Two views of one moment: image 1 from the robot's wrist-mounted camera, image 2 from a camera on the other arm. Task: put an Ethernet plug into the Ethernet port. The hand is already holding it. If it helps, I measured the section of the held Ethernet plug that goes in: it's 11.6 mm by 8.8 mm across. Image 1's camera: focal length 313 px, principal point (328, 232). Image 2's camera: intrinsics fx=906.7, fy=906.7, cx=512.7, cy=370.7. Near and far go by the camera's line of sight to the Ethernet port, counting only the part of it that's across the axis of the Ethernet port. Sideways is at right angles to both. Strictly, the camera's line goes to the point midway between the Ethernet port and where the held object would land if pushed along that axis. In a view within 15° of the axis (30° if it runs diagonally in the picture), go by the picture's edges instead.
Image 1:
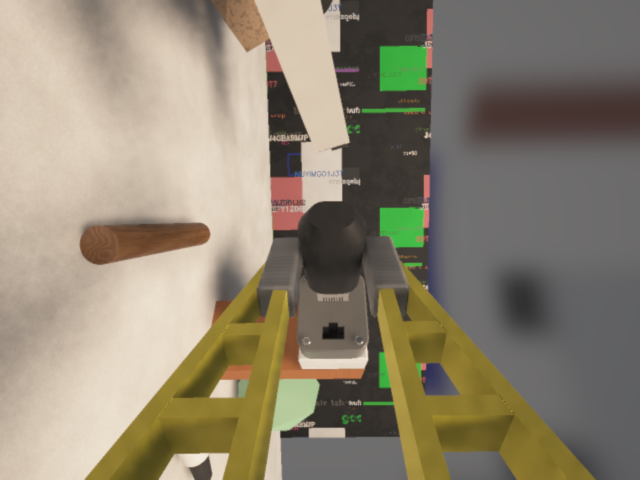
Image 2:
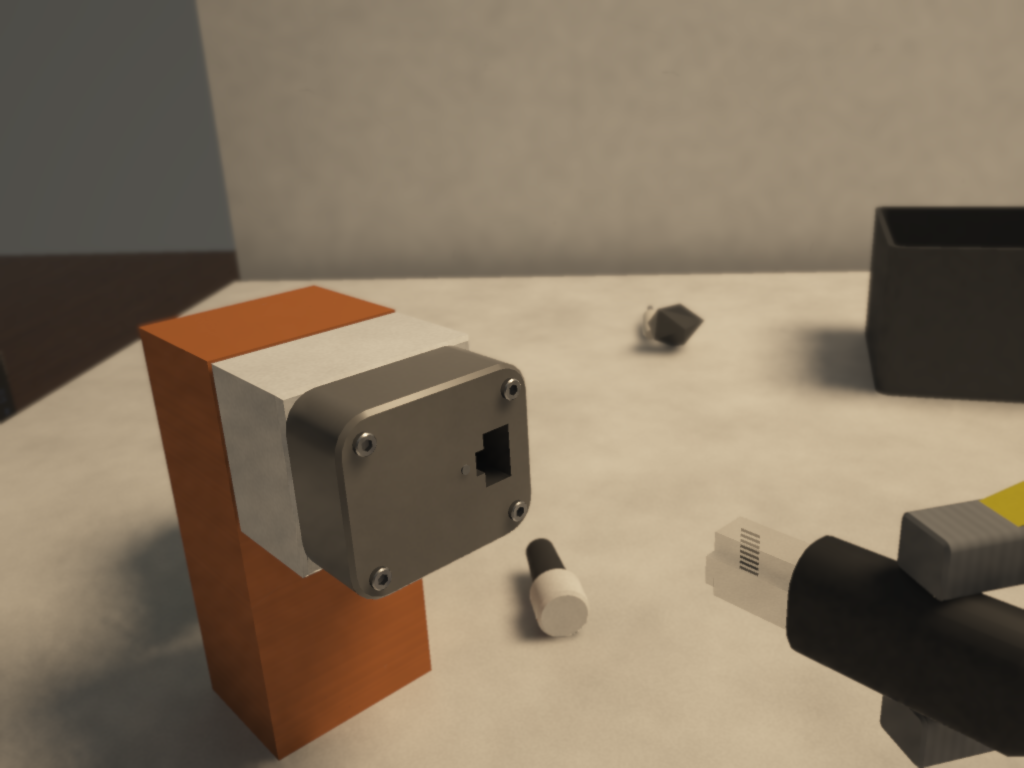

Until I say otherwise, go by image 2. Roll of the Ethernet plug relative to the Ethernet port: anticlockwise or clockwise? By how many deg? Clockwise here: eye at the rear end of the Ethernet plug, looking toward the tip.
0.0°
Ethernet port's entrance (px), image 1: (333, 332)
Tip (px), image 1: (332, 293)
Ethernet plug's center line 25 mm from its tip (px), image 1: (332, 263)
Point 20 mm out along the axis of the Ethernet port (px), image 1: (333, 321)
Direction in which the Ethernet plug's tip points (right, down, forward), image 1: [0.02, 0.54, 0.84]
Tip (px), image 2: (725, 555)
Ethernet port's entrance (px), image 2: (497, 455)
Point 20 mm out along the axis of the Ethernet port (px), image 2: (567, 486)
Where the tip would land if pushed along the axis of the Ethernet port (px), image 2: (497, 455)
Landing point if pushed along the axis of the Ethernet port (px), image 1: (333, 332)

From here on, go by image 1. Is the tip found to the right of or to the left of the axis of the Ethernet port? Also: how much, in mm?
0 mm
